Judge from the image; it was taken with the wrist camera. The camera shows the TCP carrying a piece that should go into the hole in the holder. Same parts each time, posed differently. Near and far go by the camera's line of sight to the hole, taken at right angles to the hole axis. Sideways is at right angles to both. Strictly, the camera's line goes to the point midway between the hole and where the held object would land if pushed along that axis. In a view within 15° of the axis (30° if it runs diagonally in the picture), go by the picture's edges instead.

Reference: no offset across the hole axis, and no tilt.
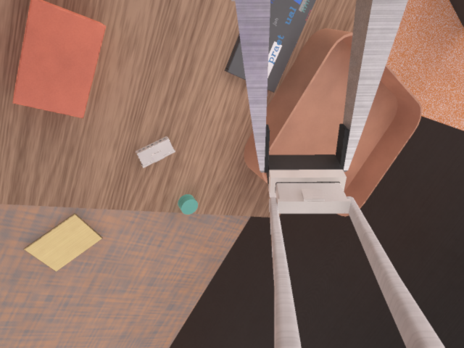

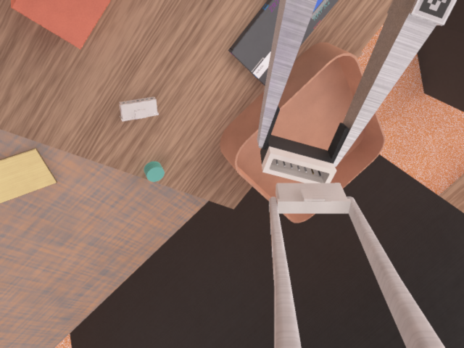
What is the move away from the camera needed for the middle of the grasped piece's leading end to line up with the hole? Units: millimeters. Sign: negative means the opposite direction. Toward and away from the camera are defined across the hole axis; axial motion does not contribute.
-2.6
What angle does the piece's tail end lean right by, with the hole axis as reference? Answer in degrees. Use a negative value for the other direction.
0
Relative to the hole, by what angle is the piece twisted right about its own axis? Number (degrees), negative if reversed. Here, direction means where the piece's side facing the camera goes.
-17
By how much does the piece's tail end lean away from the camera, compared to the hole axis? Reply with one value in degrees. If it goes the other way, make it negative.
0
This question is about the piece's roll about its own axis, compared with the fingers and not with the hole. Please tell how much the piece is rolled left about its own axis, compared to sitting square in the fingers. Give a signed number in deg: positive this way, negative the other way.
0
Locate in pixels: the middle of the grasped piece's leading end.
[307, 188]

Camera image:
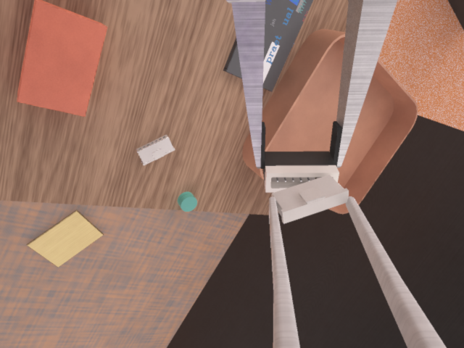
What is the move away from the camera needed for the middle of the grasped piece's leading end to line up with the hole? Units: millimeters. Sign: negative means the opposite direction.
2.0
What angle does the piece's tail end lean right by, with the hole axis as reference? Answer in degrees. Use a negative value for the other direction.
16
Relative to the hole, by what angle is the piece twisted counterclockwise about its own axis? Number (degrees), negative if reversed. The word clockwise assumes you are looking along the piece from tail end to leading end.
9
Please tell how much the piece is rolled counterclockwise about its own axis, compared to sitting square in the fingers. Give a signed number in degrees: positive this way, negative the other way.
9
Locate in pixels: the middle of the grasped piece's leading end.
[301, 188]

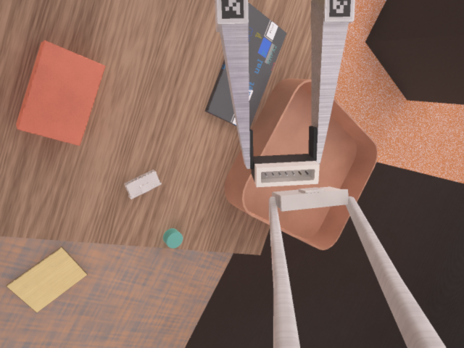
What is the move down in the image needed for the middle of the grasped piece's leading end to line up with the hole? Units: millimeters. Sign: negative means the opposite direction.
0.1
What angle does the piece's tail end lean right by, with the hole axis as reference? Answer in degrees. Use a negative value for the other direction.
7
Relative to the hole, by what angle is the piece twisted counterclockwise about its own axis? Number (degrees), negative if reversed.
0
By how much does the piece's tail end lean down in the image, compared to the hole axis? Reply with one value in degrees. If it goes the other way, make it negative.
-15
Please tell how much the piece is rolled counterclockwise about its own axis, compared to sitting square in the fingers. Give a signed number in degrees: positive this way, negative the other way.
3
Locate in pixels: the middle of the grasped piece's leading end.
[301, 195]

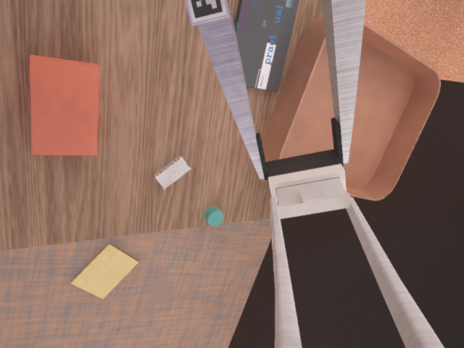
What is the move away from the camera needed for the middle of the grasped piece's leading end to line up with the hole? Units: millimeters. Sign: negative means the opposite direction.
0.2
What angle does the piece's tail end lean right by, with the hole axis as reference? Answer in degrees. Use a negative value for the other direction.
0
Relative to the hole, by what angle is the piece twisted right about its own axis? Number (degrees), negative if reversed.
0
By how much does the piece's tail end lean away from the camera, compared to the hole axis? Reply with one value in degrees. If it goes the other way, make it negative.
0
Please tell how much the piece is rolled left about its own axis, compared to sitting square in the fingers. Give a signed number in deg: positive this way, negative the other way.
12
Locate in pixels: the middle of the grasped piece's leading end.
[307, 188]

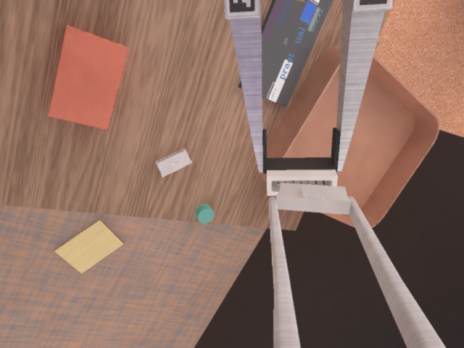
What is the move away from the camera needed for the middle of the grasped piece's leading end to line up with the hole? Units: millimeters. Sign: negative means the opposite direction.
3.7
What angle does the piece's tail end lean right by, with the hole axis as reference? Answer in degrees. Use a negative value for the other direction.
-4
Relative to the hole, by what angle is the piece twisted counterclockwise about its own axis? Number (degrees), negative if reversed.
-1
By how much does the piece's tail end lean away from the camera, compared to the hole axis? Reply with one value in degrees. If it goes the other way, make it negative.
-7
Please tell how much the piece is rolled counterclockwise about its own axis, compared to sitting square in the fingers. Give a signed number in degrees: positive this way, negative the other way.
0
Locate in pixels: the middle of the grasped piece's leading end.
[311, 190]

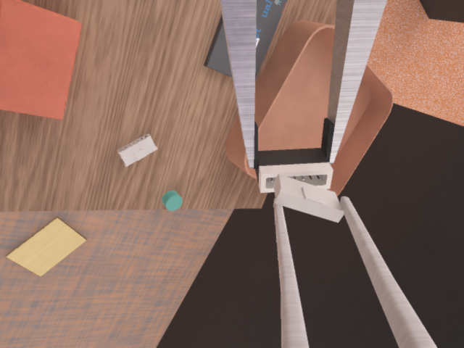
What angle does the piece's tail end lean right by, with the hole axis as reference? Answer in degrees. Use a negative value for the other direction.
-4
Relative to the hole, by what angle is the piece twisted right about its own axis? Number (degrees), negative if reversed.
21
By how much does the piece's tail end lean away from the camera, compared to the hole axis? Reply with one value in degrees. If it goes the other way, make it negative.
-4
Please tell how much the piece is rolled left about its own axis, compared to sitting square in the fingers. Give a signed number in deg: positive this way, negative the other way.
-21
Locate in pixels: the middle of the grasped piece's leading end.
[304, 188]

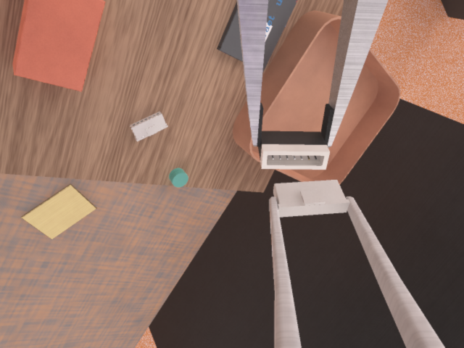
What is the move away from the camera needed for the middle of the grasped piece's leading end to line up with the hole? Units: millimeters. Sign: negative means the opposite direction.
2.0
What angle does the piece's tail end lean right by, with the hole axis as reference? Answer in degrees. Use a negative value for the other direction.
1
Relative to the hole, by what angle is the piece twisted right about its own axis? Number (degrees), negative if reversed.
-2
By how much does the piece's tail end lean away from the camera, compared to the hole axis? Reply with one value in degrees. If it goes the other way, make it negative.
9
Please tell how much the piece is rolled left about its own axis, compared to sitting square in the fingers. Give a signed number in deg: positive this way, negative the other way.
-1
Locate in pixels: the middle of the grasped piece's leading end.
[304, 185]
